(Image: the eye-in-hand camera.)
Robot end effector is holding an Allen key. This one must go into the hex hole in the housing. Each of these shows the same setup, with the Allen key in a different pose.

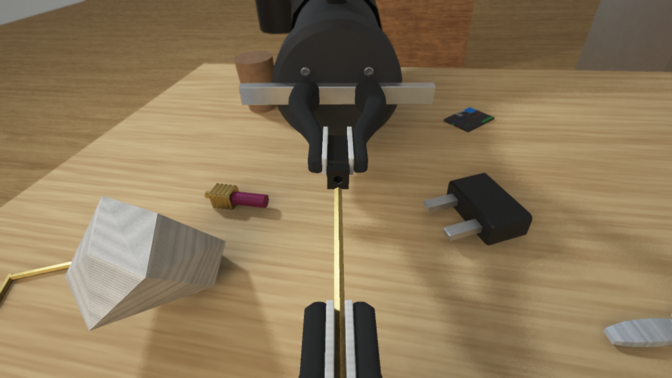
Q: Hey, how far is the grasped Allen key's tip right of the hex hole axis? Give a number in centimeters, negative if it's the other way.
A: 0.00
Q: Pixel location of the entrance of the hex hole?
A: (338, 180)
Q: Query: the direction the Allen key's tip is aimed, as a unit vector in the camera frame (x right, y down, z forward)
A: [0.00, -0.63, 0.78]

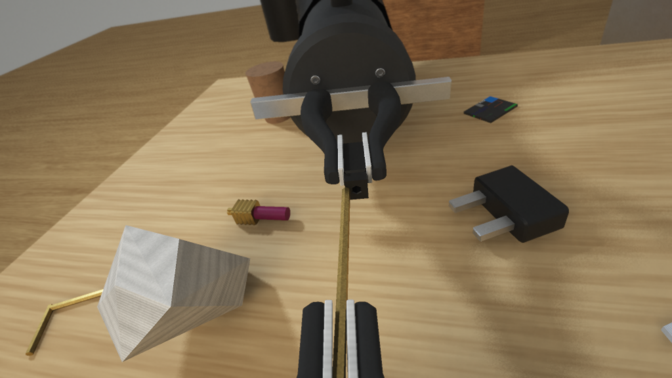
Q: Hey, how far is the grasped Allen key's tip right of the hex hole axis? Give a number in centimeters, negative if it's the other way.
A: -0.39
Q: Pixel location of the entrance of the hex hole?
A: (356, 190)
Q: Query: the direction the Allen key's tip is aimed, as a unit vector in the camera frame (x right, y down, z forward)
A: [0.05, -0.63, 0.77]

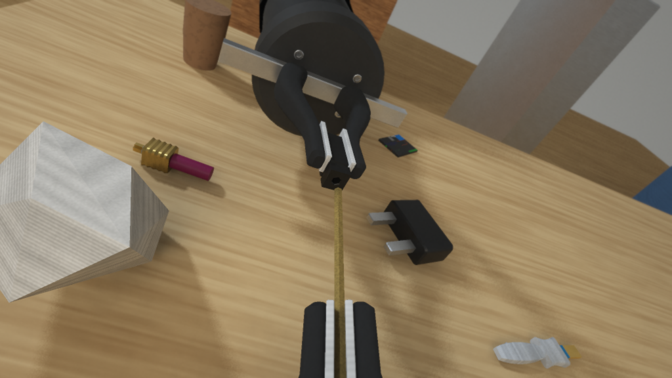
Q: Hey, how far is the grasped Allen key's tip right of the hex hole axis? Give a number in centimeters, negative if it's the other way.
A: 0.00
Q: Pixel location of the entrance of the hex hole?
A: (336, 181)
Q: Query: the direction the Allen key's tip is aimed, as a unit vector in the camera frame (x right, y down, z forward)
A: [0.00, -0.63, 0.78]

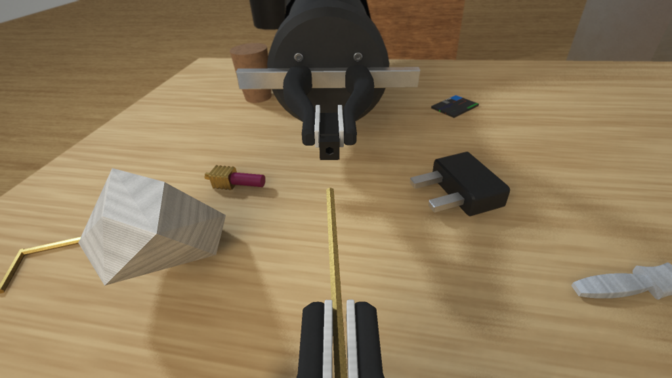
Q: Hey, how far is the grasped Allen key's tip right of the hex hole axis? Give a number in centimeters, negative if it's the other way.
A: 0.00
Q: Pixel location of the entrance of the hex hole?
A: (329, 151)
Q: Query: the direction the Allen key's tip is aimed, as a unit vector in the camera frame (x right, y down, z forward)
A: [-0.05, -0.63, 0.77]

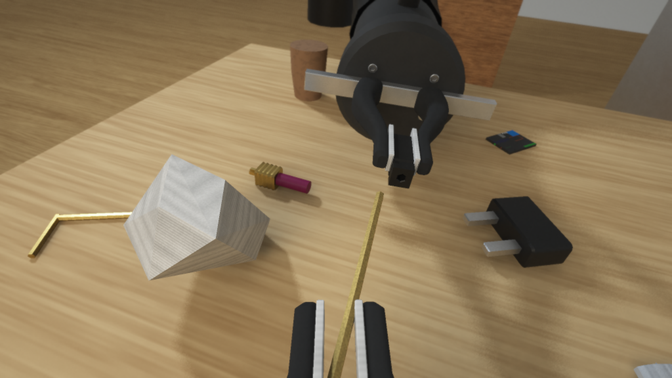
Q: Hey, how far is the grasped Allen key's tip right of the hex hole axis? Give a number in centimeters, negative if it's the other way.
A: -0.82
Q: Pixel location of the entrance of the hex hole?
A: (401, 178)
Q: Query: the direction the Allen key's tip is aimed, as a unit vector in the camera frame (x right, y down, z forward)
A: [0.25, -0.60, 0.76]

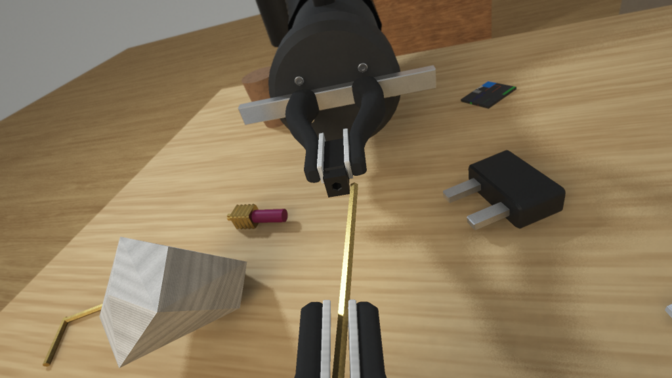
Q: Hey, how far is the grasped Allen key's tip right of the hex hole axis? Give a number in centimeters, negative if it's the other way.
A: +0.66
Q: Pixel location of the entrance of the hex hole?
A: (336, 186)
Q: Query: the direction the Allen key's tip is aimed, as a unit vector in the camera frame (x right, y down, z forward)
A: [0.09, -0.67, 0.74]

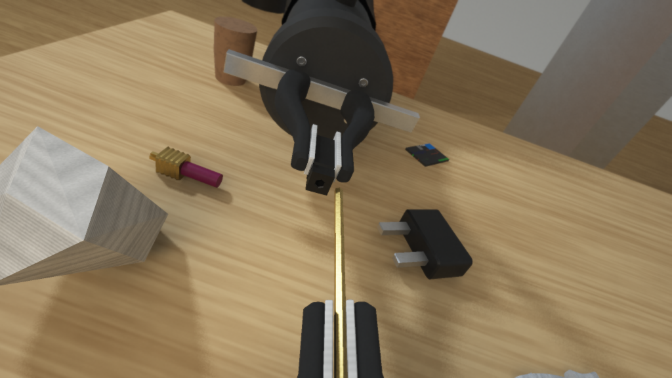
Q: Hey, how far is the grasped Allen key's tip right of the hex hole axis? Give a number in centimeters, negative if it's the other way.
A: +0.71
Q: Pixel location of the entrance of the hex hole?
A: (319, 183)
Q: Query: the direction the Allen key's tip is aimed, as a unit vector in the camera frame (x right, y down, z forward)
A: [0.00, -0.63, 0.78]

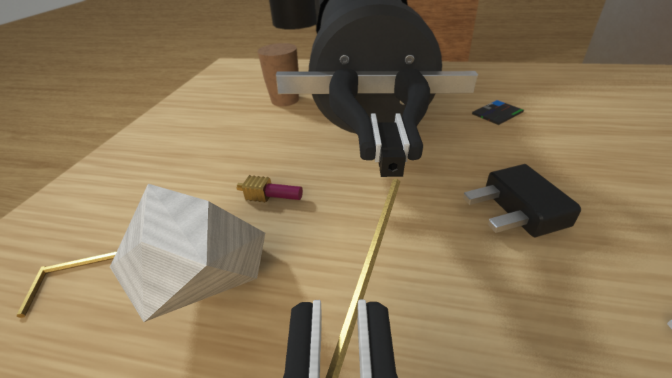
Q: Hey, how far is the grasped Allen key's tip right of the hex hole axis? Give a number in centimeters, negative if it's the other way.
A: +0.01
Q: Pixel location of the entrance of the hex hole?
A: (393, 167)
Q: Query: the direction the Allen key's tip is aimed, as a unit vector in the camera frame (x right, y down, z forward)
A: [0.33, -0.69, 0.64]
